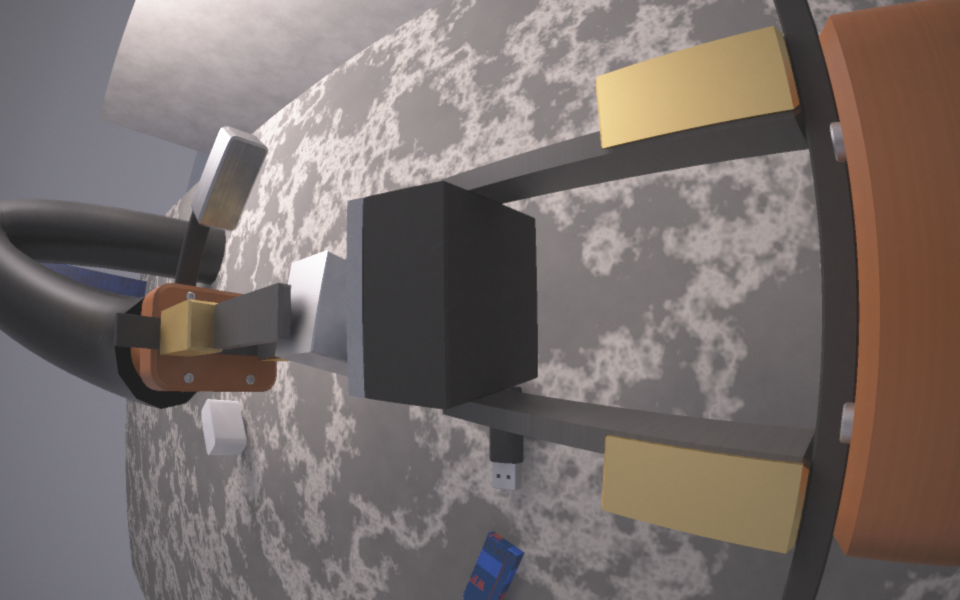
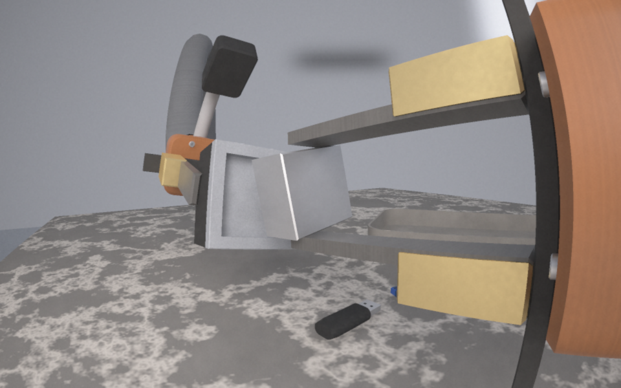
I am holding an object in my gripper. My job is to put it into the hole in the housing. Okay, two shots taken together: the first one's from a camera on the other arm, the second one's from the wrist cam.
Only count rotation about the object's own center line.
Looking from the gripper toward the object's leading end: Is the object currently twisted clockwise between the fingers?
no
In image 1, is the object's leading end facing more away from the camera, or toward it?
toward
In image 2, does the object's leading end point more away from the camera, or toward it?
away
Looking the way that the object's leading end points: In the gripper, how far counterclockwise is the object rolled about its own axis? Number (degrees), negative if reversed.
11
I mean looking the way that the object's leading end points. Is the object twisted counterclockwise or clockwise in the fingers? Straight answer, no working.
counterclockwise
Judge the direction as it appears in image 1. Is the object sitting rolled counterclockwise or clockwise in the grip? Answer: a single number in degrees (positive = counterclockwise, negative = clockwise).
-11
